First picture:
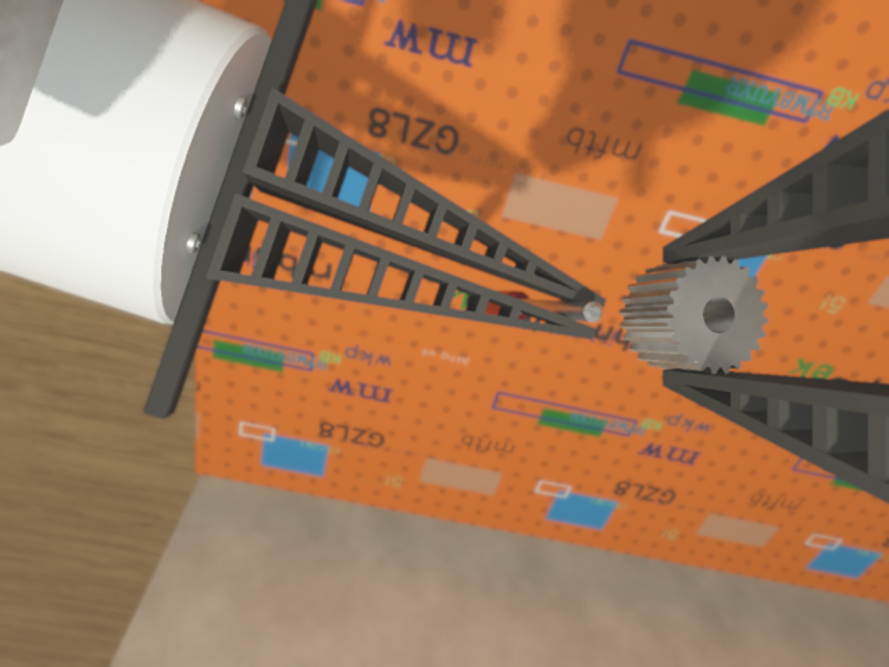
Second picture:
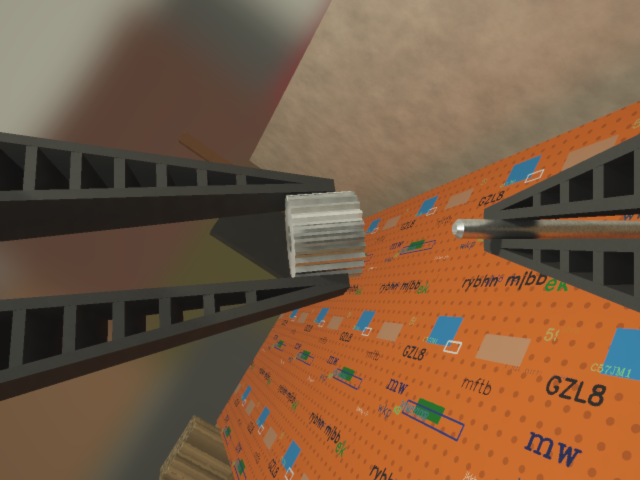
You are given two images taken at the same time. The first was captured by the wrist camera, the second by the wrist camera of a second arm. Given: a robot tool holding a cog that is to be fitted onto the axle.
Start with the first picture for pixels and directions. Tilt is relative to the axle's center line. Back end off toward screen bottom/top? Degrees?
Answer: Toward screen top, 3.9°
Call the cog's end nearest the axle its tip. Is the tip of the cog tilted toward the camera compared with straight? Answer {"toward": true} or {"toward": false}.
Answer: {"toward": true}
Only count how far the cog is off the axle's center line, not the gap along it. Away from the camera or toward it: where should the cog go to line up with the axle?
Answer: Toward it
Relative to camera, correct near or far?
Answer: Near
